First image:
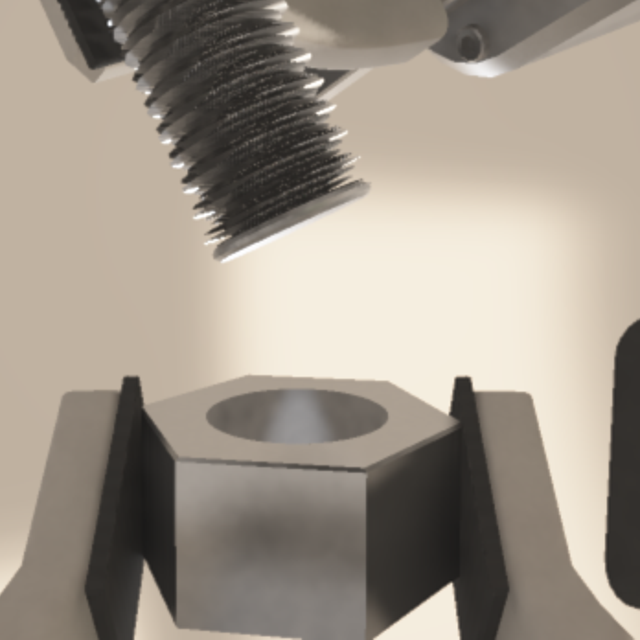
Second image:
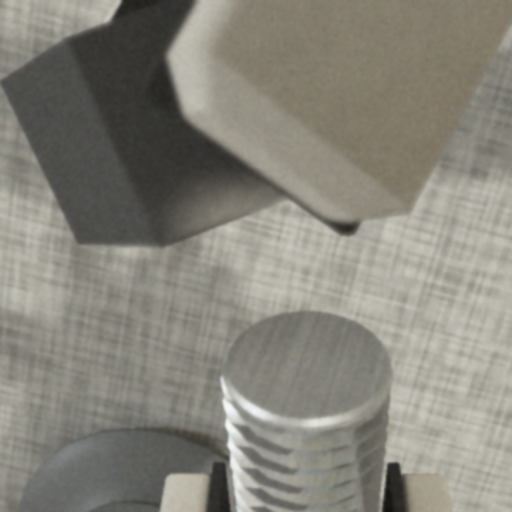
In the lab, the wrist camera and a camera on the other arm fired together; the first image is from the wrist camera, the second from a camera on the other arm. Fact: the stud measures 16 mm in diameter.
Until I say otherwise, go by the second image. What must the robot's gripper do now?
Tilt the held nut's rear end 19° to the right and 18° toward the viewer, pivoting on its leading end. Shift the held nut 4.5 mm to the right and 5.2 mm toward the viewer. Then slide it straight on.
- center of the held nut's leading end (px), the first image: (297, 413)
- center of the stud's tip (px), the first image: (295, 228)
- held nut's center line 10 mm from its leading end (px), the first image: (297, 522)
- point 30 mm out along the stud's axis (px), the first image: (438, 541)
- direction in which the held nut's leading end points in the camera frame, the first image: [0.00, -1.00, -0.06]
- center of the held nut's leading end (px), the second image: (249, 182)
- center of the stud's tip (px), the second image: (306, 360)
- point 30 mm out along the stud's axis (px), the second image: (308, 10)
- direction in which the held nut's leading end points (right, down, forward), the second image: [0.33, 0.87, 0.36]
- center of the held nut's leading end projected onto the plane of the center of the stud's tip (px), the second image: (257, 325)
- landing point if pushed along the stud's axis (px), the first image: (227, 259)
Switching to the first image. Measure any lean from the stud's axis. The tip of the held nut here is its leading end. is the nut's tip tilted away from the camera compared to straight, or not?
no
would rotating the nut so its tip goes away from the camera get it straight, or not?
yes
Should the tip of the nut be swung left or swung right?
It should be swung left.
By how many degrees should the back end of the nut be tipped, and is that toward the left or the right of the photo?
24°, toward the right.
